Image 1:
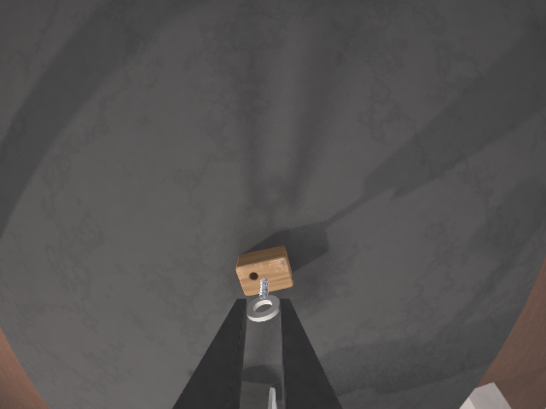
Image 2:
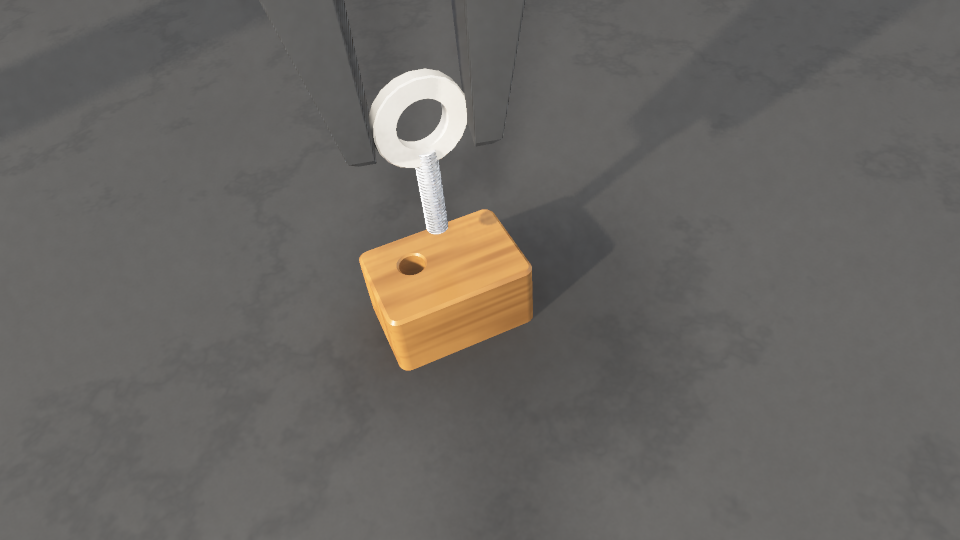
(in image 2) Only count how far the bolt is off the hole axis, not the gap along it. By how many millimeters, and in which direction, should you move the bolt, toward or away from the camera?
2 mm toward the camera

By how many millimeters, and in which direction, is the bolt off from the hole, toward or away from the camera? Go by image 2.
2 mm away from the camera

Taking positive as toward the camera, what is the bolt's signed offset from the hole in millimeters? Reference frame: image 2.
-2 mm

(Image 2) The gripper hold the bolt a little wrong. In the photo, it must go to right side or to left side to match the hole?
Left side

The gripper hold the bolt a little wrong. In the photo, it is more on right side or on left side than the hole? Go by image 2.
Right side
